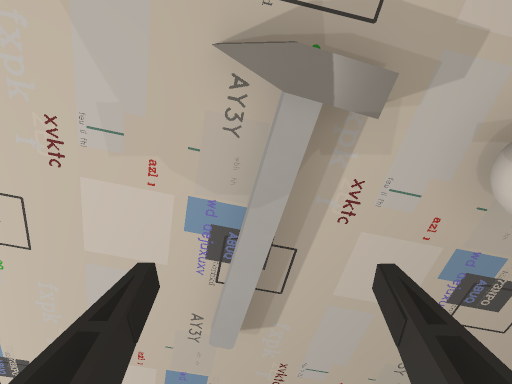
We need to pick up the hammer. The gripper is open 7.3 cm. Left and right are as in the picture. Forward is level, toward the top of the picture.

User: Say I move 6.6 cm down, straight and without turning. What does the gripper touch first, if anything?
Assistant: Nothing

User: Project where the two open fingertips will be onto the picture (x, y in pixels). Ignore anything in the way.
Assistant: (195, 188) and (334, 187)

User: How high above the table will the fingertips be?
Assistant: 6.8 cm

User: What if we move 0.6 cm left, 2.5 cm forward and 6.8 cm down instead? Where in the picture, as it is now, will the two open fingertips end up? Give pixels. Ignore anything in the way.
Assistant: (180, 140) and (327, 139)

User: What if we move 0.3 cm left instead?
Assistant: (149, 274) and (365, 276)

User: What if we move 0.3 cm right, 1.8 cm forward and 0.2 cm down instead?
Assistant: (159, 226) and (391, 227)

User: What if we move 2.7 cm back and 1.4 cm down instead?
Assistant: (177, 301) and (352, 302)
